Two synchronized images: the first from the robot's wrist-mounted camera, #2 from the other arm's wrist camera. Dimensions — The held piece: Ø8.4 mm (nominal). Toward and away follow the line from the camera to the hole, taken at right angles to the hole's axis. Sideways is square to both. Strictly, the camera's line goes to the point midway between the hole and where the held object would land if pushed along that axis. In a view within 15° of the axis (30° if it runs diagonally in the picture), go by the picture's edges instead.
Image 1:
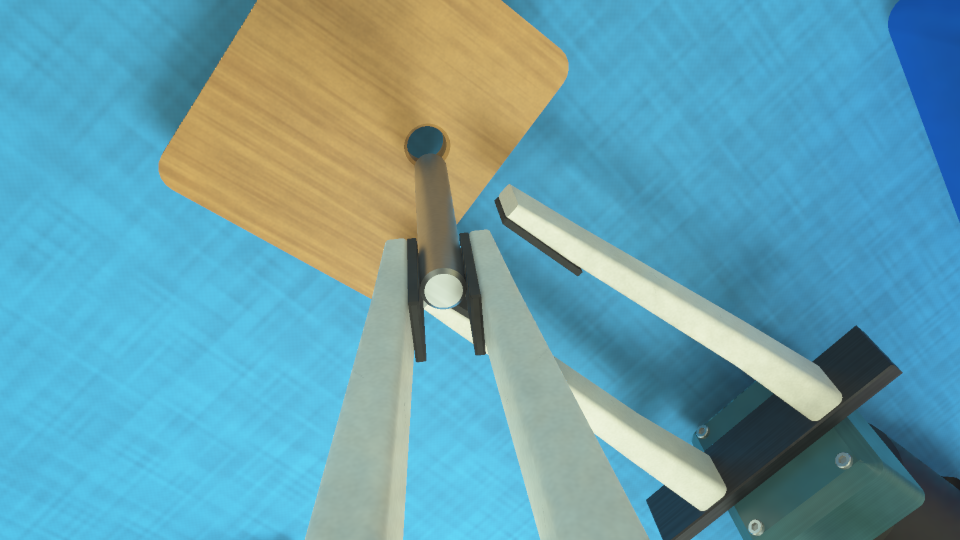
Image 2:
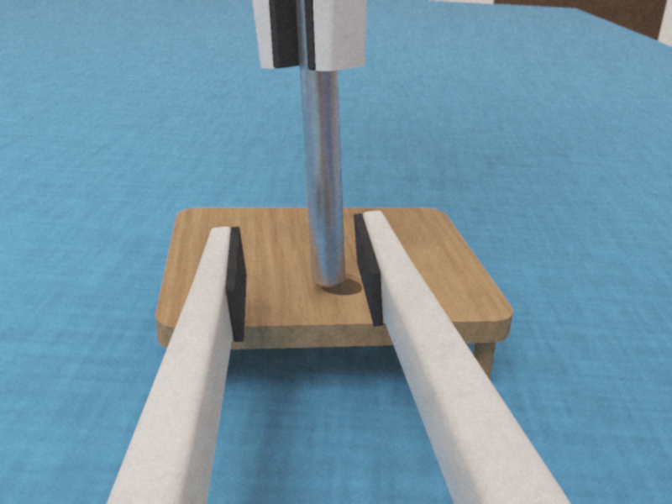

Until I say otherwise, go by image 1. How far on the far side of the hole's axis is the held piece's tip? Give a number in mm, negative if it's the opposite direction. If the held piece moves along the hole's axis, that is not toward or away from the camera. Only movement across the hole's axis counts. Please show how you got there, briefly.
Image 1: leading end at [430, 168], hole at [427, 146]
Image 2: leading end at [328, 281], hole at [341, 283]
Let g be the gap along the axis, d the offset away from image 1's camera, and s the offset to the right in image 1
s ≈ -1.8 mm
In image 1 it looks 5.3 mm out along the axis: 0.32 g + 0.95 d + 0.01 s = 5.3
In image 2 it looks 0.4 mm out along the axis: 0.89 g - 0.43 d - 0.15 s = 0.4
Solving: g = 2.5 mm, d = 4.8 mm
Final answer: 4.8
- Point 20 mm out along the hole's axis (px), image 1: [440, 171]
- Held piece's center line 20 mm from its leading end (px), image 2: [324, 202]
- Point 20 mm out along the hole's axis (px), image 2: [346, 209]
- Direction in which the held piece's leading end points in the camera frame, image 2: [0.04, 0.94, 0.34]
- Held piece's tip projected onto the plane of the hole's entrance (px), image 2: [328, 290]
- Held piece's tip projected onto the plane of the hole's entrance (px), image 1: [429, 165]
